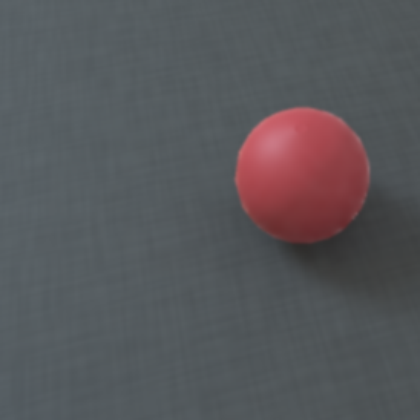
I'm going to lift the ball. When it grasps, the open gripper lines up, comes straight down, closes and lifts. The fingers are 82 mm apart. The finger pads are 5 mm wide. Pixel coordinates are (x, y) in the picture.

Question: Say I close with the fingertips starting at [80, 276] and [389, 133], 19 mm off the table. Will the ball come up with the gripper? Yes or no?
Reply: Yes
